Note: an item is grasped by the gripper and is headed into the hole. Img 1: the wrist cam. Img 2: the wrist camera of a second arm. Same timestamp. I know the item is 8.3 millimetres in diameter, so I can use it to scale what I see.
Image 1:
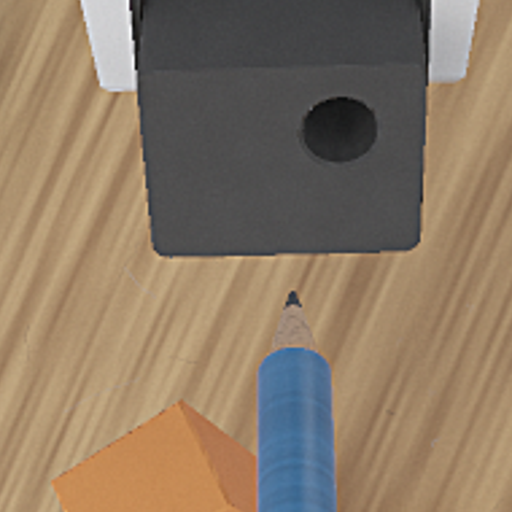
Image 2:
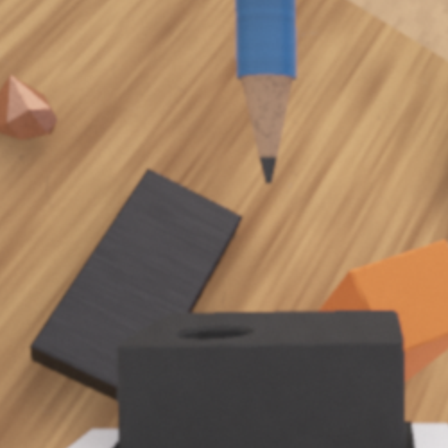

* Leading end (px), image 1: [292, 293]
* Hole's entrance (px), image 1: [340, 133]
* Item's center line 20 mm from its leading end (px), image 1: [295, 408]
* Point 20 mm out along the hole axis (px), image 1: [345, 233]
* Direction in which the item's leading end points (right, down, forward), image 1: [0.00, -0.75, 0.66]
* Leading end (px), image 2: [268, 183]
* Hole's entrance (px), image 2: [214, 332]
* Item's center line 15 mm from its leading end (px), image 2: [266, 75]
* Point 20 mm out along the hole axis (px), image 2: [211, 176]
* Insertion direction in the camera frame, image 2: [0.01, 1.00, 0.03]
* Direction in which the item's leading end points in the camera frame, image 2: [0.01, 1.00, 0.03]
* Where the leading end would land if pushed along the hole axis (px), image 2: [271, 320]
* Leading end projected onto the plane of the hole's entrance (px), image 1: [290, 197]
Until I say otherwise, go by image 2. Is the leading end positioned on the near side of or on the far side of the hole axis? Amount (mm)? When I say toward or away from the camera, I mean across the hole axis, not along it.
8.0 mm to the far side
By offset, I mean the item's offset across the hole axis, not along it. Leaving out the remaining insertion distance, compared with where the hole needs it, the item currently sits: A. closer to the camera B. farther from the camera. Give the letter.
B
